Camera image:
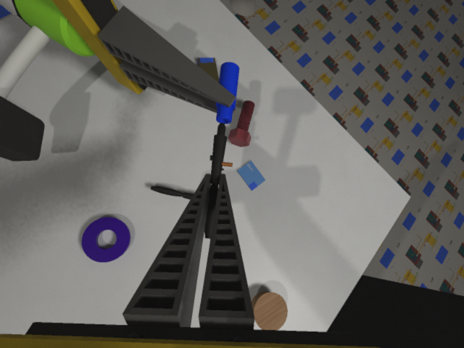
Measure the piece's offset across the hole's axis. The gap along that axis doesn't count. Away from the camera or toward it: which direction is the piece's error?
Toward the camera.
